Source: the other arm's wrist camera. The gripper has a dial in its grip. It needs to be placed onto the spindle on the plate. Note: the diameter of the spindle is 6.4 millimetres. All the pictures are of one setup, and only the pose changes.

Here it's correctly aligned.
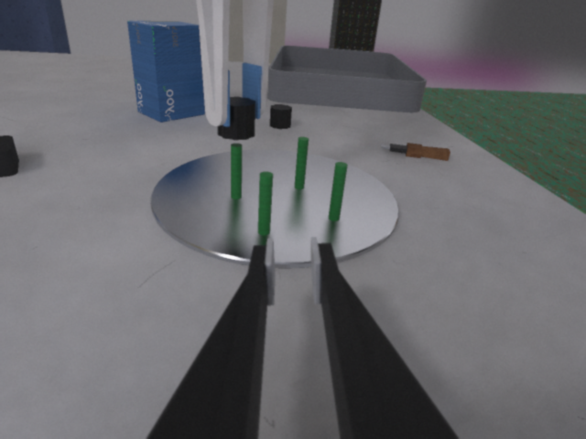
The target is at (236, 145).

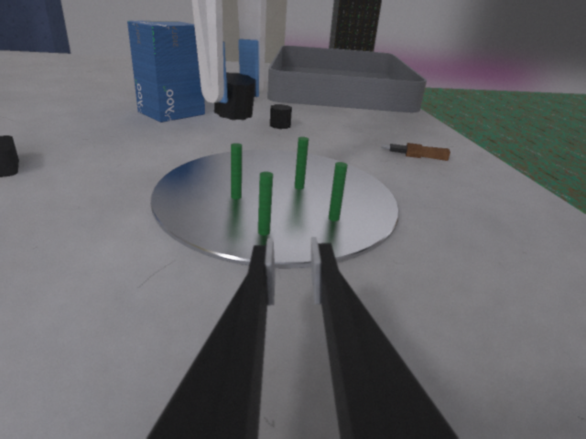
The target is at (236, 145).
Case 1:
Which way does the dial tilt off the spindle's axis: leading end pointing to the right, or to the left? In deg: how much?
Left, 4°

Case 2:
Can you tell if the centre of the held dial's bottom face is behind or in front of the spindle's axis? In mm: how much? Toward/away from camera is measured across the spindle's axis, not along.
In front, 1.4 mm

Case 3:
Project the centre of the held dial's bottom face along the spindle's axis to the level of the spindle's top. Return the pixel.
(233, 145)

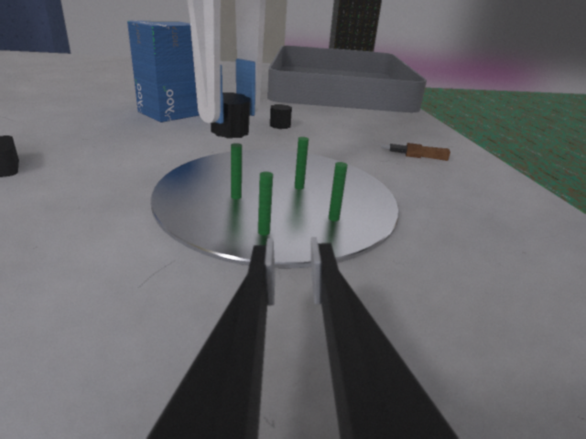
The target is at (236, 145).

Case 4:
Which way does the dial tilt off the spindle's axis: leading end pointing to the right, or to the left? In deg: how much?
Left, 2°

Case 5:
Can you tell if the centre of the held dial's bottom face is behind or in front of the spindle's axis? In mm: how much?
In front, 2.8 mm

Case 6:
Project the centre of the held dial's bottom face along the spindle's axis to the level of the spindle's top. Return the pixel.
(230, 146)

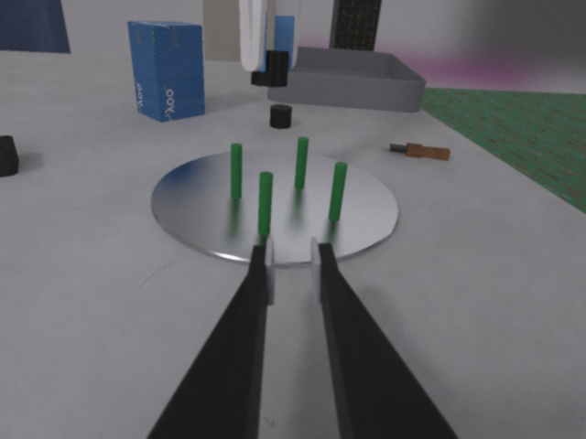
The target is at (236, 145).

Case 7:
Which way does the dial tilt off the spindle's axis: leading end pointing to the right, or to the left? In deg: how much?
0°

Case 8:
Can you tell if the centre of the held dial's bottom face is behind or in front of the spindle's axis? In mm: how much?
Behind, 16.6 mm

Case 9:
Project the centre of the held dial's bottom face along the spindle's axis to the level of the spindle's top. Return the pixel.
(266, 136)

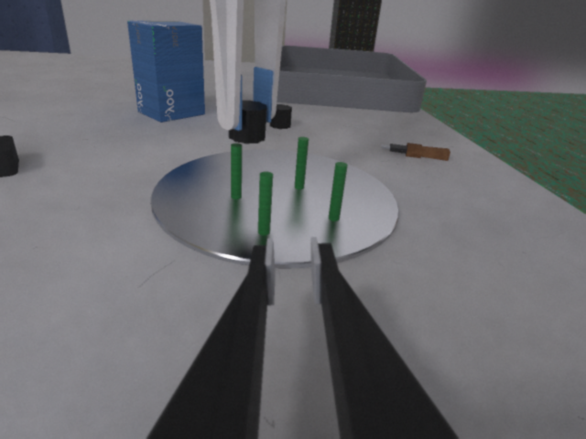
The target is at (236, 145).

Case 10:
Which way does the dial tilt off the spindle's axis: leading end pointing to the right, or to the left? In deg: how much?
Left, 1°

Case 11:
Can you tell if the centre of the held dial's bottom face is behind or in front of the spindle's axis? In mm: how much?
Behind, 1.3 mm

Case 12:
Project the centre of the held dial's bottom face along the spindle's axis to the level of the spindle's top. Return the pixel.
(246, 144)

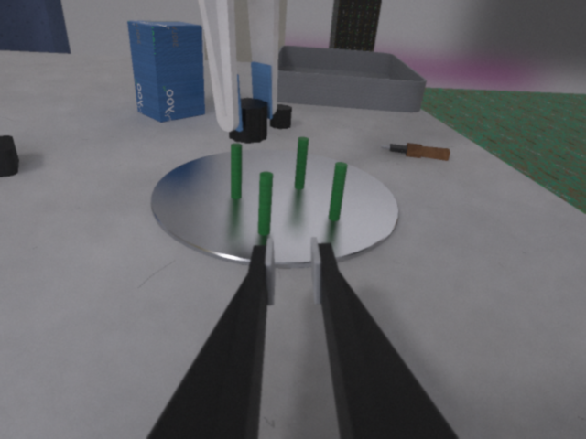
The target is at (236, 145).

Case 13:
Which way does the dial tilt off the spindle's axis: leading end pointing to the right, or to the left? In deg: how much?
Right, 1°

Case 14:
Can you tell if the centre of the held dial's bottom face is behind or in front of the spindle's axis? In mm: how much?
In front, 6.1 mm

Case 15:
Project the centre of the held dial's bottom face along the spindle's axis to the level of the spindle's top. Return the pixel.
(248, 149)

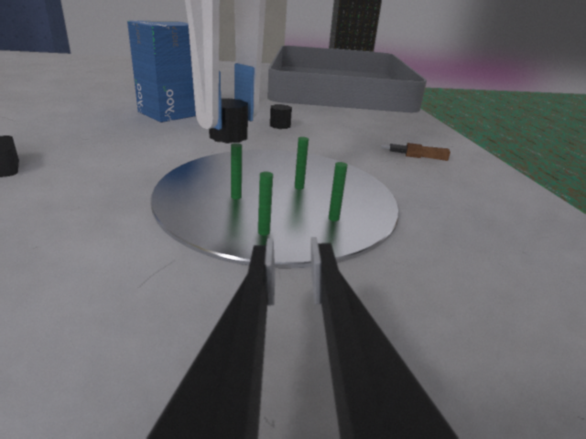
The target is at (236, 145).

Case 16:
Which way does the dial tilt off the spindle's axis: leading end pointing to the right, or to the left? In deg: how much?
0°

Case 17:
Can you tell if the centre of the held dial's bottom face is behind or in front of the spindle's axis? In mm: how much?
In front, 6.6 mm

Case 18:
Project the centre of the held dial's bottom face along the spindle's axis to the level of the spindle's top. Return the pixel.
(228, 149)

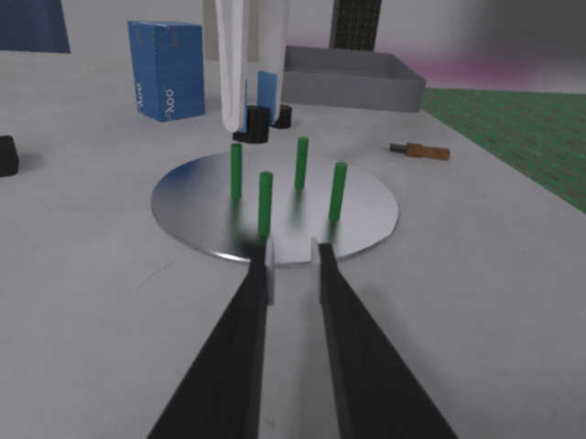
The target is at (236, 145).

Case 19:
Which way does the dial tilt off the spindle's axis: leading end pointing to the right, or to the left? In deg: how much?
Left, 2°

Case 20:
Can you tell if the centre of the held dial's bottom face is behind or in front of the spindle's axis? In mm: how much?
Behind, 4.8 mm

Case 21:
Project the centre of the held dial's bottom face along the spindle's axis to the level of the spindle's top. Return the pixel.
(250, 142)
